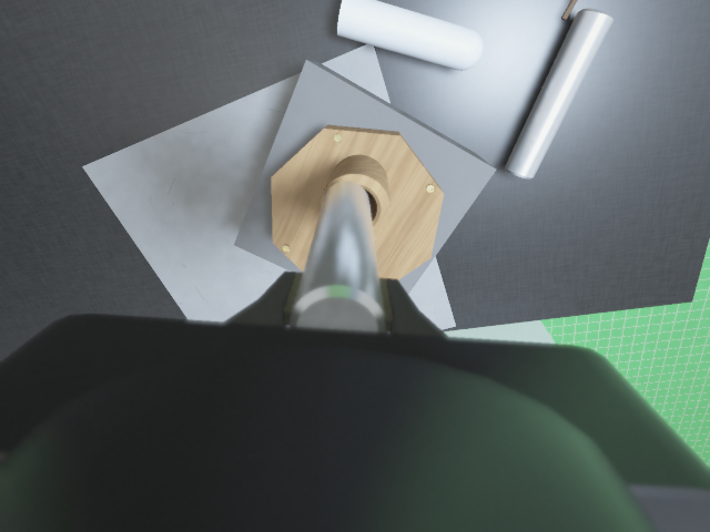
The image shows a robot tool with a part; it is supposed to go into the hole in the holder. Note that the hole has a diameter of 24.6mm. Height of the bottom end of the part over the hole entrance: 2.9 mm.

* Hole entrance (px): [354, 209]
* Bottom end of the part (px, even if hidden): [346, 203]
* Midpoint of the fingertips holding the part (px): [341, 280]
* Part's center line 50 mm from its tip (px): [344, 236]
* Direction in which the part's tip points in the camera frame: [0.00, -0.44, 0.90]
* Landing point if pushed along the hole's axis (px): [346, 201]
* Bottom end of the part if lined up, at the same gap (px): [354, 211]

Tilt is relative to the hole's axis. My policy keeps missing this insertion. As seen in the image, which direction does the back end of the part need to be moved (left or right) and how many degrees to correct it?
Left, 3 degrees

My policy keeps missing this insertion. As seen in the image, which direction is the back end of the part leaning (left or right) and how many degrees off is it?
Right, 3 degrees

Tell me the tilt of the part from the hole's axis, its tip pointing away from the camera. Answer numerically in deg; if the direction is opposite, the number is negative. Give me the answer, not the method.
3

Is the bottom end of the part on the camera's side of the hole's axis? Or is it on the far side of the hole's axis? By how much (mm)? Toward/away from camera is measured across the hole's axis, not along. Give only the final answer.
Camera's side, 3.7 mm

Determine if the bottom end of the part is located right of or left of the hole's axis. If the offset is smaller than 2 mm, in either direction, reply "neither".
Left

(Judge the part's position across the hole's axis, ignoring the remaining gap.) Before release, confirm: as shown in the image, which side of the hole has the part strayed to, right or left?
Left
